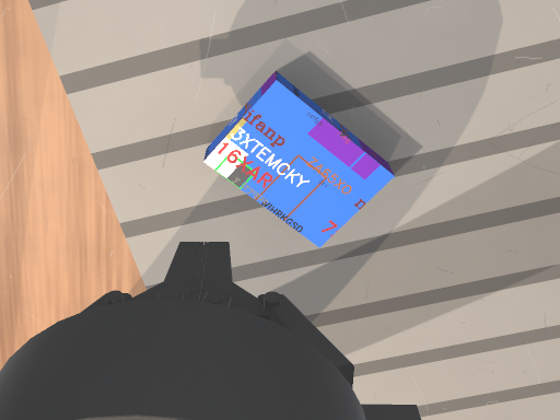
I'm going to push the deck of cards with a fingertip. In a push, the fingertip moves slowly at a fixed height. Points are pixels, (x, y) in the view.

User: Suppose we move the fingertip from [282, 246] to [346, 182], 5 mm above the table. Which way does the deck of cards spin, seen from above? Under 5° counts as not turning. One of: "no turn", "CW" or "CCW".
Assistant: CCW
